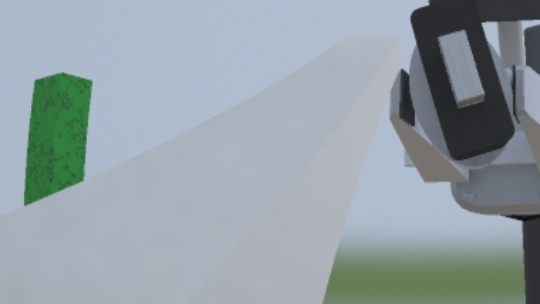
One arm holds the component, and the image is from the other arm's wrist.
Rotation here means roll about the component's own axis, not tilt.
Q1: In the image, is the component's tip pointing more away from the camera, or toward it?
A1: Toward
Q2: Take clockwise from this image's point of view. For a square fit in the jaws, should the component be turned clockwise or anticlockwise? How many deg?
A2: 16° clockwise
